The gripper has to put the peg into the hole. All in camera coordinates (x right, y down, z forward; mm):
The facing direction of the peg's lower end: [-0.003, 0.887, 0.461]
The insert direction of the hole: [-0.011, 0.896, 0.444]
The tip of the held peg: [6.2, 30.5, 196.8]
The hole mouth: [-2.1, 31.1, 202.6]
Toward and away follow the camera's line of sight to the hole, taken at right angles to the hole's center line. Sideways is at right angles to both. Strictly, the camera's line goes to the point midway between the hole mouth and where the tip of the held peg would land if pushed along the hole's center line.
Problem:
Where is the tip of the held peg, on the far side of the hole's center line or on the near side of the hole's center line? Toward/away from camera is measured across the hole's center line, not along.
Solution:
Near side
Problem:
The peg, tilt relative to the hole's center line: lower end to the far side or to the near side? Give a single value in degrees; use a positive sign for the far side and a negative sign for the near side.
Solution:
1.1
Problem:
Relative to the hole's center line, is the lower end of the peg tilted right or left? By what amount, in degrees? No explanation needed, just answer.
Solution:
Right, 0.5°
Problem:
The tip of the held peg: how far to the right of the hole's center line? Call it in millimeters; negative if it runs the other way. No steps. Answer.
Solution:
8
